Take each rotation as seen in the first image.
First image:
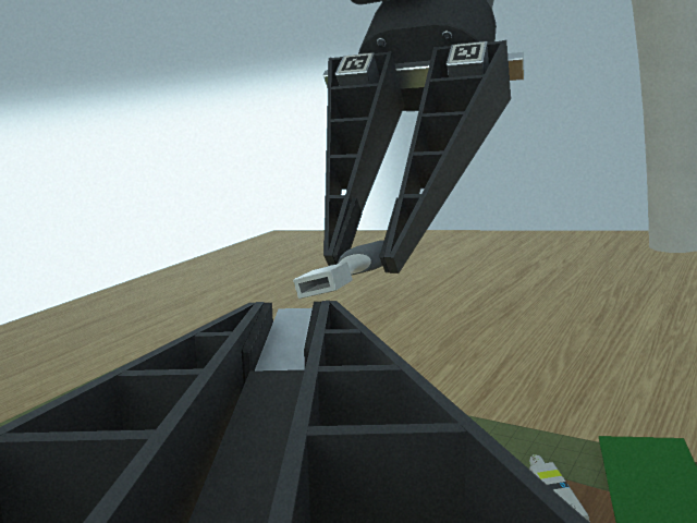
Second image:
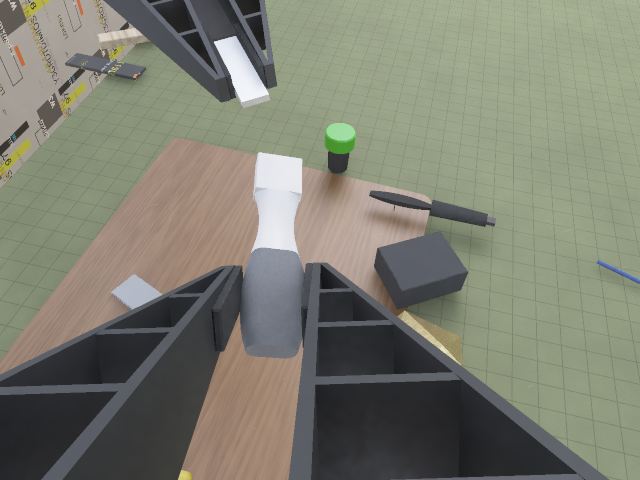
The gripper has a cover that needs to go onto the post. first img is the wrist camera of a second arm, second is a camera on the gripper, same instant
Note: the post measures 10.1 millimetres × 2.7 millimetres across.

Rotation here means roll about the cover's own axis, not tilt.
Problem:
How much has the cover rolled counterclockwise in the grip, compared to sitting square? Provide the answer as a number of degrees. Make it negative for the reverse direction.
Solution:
+14.9

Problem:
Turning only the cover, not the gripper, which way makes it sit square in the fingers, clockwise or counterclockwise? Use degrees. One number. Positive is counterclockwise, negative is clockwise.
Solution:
-14.9

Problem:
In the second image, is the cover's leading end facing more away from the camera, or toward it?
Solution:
Away
